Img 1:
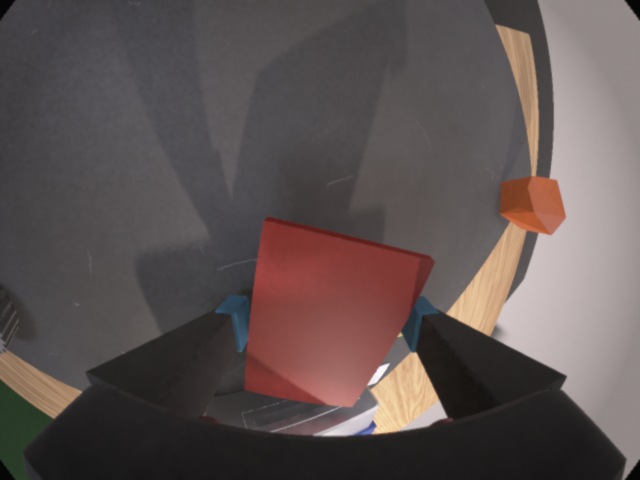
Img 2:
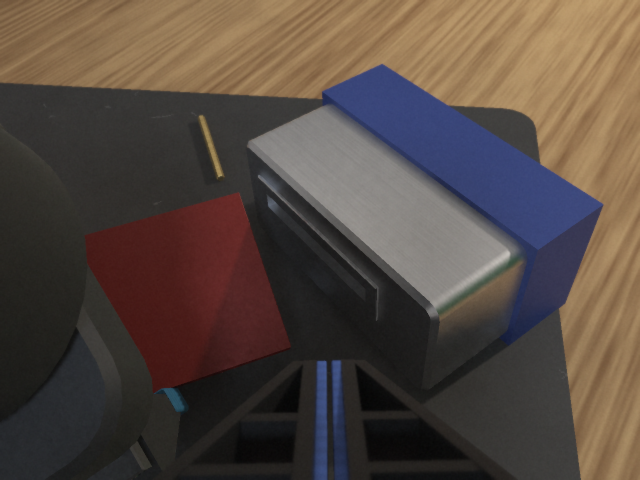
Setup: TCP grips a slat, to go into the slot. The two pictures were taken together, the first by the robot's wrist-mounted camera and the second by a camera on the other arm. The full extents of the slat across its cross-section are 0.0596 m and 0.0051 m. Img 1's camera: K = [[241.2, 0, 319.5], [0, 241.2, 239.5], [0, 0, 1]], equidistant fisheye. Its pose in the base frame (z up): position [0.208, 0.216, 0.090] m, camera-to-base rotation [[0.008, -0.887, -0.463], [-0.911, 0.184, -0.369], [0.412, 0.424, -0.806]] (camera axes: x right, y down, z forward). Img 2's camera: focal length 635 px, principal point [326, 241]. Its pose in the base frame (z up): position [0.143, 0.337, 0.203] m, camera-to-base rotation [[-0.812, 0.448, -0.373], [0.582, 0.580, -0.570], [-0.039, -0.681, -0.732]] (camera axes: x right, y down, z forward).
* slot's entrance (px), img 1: [301, 408]
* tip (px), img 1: [299, 397]
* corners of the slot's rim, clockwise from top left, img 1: [252, 418], [343, 386], [348, 395], [255, 427]
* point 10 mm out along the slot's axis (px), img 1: [299, 402]
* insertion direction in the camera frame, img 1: [0.01, 0.88, 0.47]
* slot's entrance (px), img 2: [312, 244]
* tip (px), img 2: [264, 268]
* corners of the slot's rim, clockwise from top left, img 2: [266, 193], [365, 289], [365, 302], [268, 206]
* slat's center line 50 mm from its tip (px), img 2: [123, 312]
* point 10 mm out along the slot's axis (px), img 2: [290, 257]
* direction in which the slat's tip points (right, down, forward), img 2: [0.93, -0.28, 0.22]
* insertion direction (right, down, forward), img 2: [0.80, -0.46, 0.39]
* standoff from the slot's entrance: 21.5 mm
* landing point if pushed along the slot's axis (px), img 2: [312, 241]
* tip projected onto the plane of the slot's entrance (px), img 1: [302, 410]
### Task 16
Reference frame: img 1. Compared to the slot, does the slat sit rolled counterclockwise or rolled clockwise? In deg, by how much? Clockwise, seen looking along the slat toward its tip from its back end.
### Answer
clockwise, 26°
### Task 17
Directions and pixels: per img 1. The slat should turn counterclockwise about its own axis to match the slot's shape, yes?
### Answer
yes
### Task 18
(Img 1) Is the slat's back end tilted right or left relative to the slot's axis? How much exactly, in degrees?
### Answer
right, 16°
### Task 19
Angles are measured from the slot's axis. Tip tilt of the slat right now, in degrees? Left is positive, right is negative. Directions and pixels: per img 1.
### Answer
+16°
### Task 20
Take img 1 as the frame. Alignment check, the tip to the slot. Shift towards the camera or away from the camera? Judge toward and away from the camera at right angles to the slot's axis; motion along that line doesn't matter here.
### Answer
away
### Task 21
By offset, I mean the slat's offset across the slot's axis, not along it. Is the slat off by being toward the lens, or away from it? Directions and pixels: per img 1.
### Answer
Toward the lens, 1.9 mm.
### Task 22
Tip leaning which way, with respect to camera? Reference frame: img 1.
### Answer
Toward the camera.
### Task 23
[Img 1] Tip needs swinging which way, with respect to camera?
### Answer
Away from the camera.
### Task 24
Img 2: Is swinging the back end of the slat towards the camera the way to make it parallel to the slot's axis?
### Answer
yes
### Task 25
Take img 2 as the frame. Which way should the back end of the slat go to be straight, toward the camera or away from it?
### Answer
Toward the camera, by 10°.
